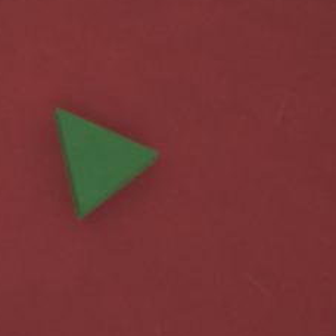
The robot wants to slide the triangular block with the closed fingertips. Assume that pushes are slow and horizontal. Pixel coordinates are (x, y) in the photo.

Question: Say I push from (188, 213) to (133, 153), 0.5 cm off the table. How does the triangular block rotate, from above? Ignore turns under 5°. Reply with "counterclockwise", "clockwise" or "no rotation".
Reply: counterclockwise
